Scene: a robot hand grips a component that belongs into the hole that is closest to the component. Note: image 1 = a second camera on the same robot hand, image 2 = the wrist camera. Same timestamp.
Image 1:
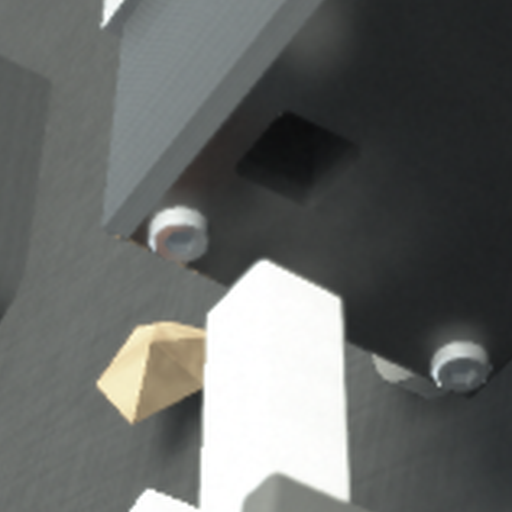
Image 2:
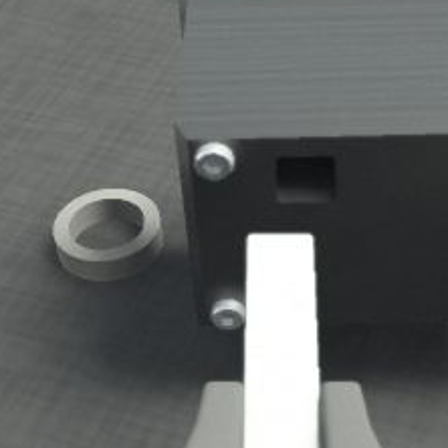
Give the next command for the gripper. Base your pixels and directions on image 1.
Move the component 2 mm to the right and 3 mm nearer to the camera. Then push it straight in.
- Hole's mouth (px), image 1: [298, 160]
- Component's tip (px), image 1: [274, 311]
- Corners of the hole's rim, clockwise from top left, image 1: [284, 107], [366, 149], [311, 211], [230, 171]
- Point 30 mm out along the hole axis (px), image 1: [301, 410]
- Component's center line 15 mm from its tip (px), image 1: [275, 445]
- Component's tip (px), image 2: [279, 257]
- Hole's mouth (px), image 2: [305, 179]
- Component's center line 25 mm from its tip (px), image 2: [281, 406]
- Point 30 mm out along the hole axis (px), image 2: [309, 335]
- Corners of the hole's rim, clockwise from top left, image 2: [274, 157], [335, 155], [335, 201], [276, 202]
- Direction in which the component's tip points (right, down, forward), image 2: [-0.01, -0.65, 0.76]
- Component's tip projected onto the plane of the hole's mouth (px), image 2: [279, 180]
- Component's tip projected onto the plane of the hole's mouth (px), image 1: [274, 186]
